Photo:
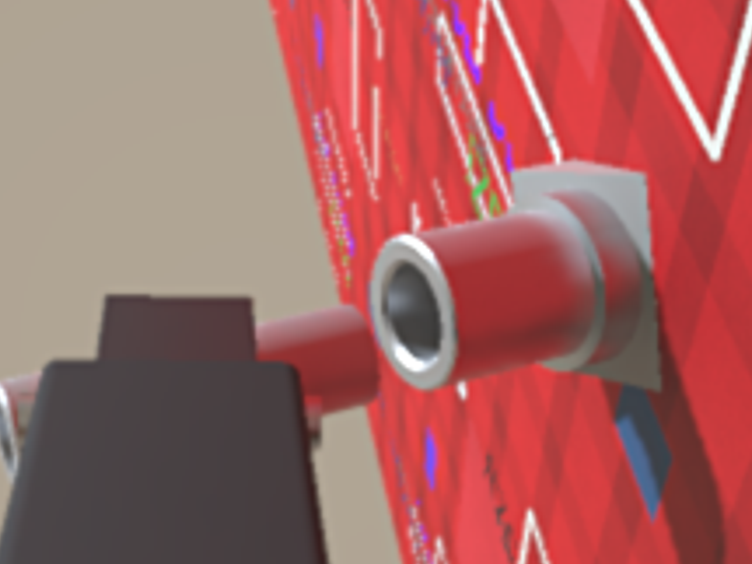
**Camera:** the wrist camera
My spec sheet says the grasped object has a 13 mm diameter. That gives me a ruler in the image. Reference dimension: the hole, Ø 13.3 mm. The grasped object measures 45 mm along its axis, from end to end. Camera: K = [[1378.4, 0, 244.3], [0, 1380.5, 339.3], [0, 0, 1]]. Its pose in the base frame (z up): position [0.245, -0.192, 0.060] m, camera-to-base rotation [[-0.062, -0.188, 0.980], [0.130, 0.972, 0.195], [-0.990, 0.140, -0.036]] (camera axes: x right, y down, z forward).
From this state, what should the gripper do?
Swing the grasped object's back end 4° closer to the camera, pivoting on its tip. Shift the grasped object 3.4 mm up in the image and 1.5 mm farther from the camera. Then guide it straight in.
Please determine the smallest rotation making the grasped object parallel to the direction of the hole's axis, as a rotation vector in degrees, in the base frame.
[1, -4, 0]
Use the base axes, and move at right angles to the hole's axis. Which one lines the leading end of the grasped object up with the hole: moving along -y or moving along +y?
-y
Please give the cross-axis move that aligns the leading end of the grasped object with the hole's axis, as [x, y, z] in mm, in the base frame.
[2.1, -3.0, 0.8]
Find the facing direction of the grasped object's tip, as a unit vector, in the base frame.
[0.30, -0.02, -0.95]
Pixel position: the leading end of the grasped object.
(356, 354)
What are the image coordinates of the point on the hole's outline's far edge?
(385, 320)
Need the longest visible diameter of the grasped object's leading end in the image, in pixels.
103 px
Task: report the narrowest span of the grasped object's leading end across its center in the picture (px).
41 px
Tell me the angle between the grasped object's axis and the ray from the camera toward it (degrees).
66°
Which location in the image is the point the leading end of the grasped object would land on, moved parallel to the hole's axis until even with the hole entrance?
(422, 339)
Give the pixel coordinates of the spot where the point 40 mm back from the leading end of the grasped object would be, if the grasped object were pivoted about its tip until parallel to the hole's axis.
(54, 425)
